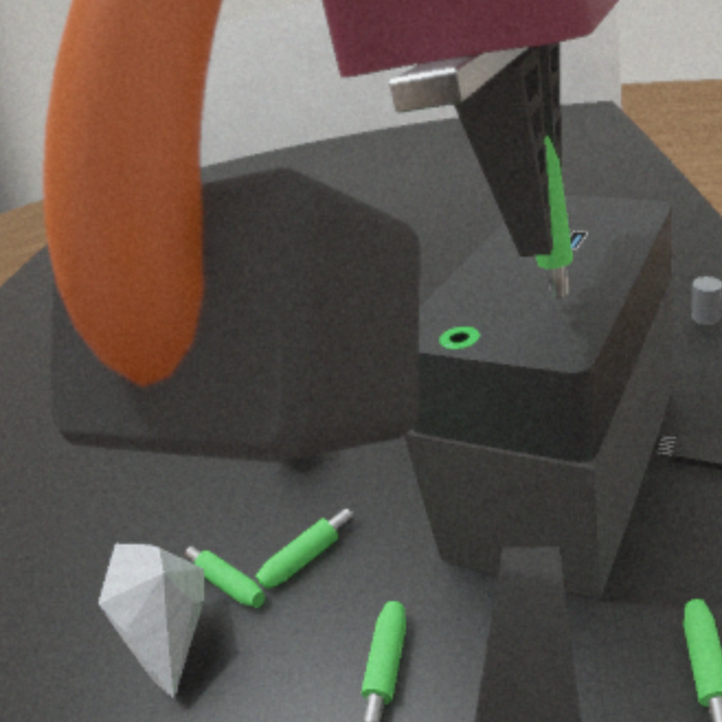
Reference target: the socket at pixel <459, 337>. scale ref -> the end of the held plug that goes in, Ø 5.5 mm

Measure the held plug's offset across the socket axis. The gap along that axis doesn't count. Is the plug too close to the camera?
No.
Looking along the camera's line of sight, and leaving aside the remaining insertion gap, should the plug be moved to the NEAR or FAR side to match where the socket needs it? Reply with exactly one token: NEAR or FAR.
NEAR
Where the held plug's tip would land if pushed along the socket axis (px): [561, 308]
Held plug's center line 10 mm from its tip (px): [555, 263]
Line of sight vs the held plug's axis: 62°
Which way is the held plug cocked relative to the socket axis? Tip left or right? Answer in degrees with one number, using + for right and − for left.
4
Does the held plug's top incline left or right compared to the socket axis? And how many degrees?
Left, 4°
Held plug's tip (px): [560, 294]
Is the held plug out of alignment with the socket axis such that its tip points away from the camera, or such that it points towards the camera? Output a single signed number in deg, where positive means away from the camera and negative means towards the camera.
0
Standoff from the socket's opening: 0.0046 m
